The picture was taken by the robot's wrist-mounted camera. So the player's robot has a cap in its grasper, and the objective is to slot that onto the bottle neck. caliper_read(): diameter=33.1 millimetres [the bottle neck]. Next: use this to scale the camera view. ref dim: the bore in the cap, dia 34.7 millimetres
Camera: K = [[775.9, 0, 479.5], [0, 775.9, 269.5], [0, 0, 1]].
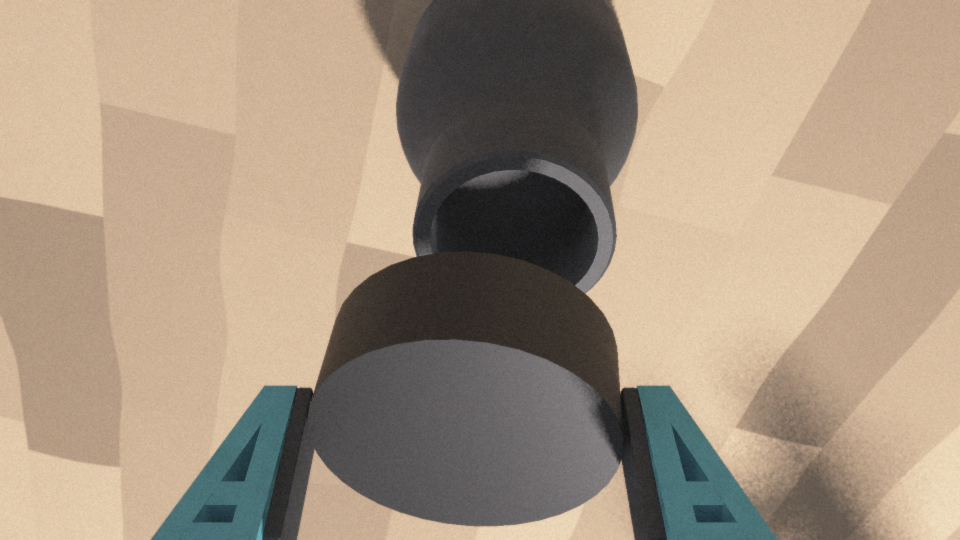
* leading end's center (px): (474, 356)
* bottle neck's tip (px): (513, 242)
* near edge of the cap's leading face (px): (475, 250)
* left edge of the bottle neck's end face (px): (416, 238)
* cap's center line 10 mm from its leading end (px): (467, 414)
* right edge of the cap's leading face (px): (616, 367)
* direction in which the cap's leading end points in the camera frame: [0.08, -0.68, 0.73]
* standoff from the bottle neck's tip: 23.9 mm
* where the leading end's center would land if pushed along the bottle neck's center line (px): (481, 254)
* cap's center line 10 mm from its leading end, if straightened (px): (470, 410)
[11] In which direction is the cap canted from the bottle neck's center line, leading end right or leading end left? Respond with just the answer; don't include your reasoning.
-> right
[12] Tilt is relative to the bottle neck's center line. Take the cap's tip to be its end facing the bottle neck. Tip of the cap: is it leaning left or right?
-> Right.
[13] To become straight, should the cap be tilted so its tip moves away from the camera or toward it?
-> It should be tilted so its tip moves away from the camera.
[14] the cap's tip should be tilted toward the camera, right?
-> no
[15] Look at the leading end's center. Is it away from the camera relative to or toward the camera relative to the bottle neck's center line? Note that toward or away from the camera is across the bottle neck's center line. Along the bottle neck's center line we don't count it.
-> away
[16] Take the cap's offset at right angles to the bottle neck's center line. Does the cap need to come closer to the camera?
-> Yes.
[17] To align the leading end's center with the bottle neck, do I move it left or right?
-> right
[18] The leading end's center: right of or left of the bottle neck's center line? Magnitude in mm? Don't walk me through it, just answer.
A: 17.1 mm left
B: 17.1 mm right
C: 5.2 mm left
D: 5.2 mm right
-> C
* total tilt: 5°
